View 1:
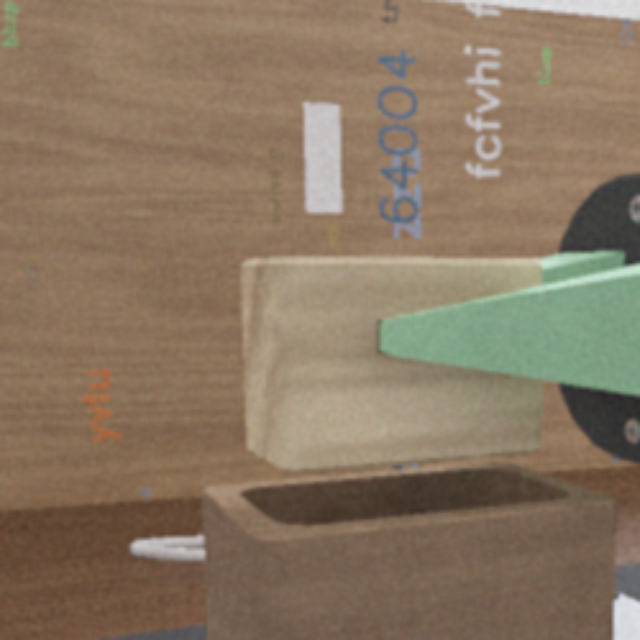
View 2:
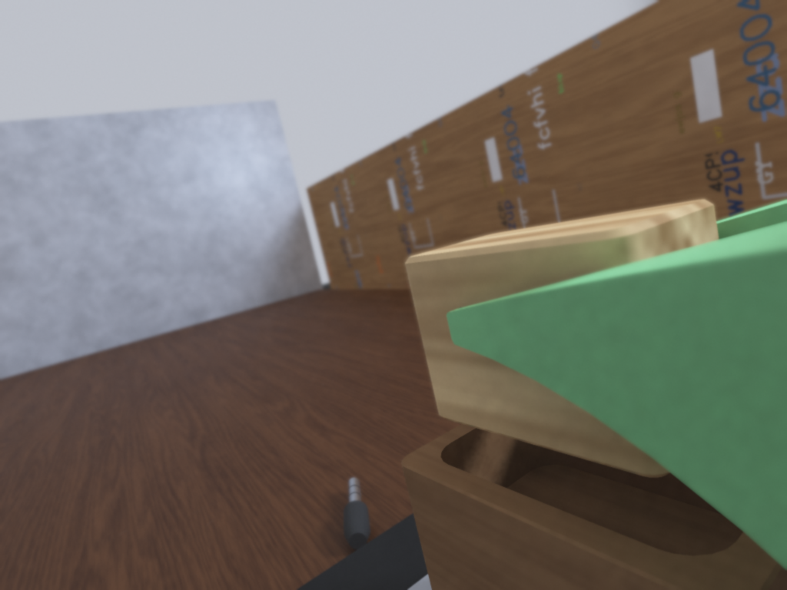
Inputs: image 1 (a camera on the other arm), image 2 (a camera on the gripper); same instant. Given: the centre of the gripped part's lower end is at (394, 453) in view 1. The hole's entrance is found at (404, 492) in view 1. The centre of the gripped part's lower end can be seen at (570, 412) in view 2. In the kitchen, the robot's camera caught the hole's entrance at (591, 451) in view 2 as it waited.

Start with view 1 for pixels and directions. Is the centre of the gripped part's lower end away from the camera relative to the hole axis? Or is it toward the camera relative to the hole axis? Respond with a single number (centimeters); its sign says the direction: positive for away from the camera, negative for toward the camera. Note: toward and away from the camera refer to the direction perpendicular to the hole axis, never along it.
-0.15
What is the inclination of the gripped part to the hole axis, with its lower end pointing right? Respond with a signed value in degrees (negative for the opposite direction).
0.2
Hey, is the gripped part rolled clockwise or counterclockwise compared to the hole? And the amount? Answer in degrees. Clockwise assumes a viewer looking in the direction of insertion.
0.0 degrees
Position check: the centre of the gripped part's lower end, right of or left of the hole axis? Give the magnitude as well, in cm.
left, 0.16 cm
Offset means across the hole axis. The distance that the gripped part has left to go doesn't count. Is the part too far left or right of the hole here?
left
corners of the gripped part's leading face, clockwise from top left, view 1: (250, 452), (477, 435), (540, 454), (290, 475)
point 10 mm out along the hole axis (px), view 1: (404, 434)
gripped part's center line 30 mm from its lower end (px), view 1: (391, 269)
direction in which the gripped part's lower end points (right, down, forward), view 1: [0.00, 0.99, 0.15]
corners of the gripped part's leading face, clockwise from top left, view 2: (440, 417), (520, 374), (739, 406), (660, 481)
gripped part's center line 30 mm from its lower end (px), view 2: (538, 241)
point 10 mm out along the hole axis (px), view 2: (581, 396)
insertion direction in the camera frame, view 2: [0.22, 0.96, 0.14]
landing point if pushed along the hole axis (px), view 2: (578, 450)
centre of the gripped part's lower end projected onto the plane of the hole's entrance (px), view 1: (395, 494)
